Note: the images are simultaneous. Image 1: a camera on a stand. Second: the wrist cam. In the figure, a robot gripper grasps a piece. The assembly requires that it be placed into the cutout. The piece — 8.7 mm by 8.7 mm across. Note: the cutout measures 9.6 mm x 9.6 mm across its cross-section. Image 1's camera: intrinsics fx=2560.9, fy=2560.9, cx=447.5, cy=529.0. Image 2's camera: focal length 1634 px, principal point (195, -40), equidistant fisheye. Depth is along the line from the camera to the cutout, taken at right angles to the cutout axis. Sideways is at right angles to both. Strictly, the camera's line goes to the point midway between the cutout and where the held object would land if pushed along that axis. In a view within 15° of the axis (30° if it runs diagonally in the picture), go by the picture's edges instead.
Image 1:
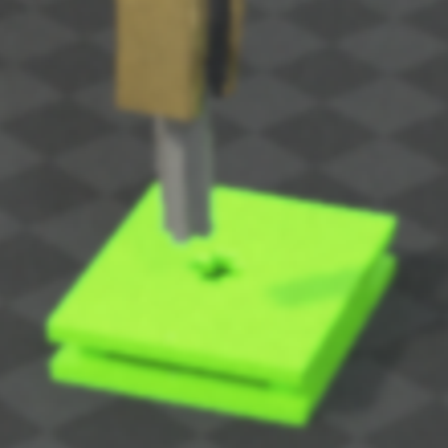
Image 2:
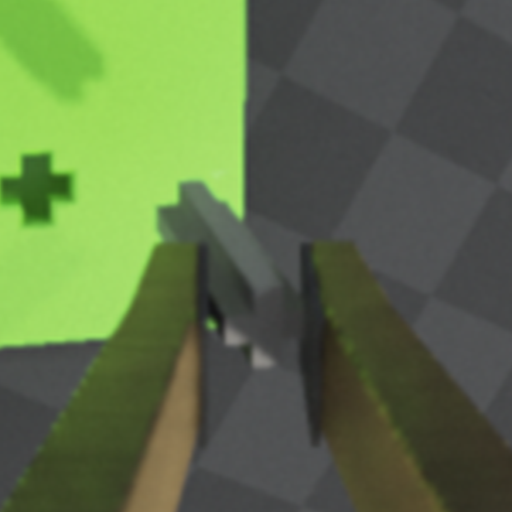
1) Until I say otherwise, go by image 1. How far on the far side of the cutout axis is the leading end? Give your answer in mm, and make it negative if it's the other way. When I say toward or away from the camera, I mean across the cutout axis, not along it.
-15
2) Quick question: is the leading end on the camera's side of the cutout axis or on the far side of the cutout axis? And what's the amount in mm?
15 mm to the camera's side
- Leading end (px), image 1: (188, 232)
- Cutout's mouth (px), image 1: (217, 266)
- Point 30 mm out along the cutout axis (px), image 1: (210, 119)
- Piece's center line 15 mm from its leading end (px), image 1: (184, 155)
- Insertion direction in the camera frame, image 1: [-0.02, 0.79, 0.61]
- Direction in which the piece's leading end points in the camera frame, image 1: [-0.02, 0.79, 0.61]
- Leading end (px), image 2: (190, 214)
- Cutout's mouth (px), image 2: (36, 189)
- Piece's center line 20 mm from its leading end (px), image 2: (232, 276)
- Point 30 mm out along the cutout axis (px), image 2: (74, 278)
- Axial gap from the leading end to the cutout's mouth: 17 mm
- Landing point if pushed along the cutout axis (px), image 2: (160, 170)
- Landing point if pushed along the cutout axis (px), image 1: (192, 314)
